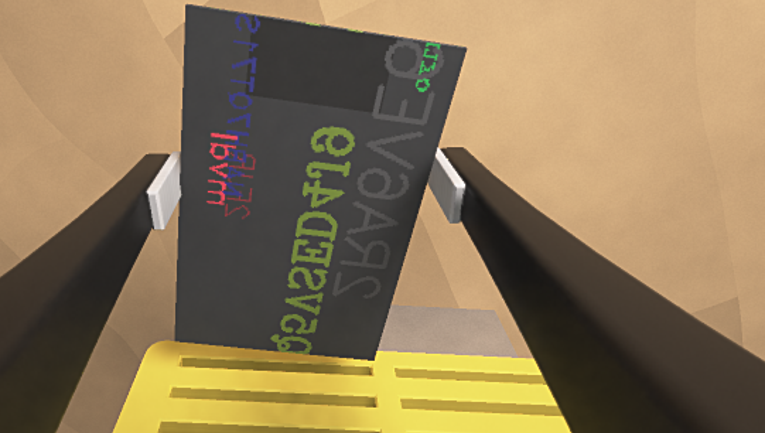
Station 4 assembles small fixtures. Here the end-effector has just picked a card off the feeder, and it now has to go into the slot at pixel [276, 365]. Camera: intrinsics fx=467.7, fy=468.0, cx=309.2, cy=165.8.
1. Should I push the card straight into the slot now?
Not yet. Swing the card's rear end 5° to the left, pivoting on its tip. Move the card 7 mm further from the camera. Then push it straight in.
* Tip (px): (276, 350)
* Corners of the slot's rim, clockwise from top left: (181, 356), (370, 365), (372, 374), (178, 365)
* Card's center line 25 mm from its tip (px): (288, 278)
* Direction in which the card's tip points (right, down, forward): [-0.15, 0.89, 0.44]
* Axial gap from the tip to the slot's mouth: 13 mm
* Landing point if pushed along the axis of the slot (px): (274, 384)
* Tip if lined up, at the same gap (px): (277, 332)
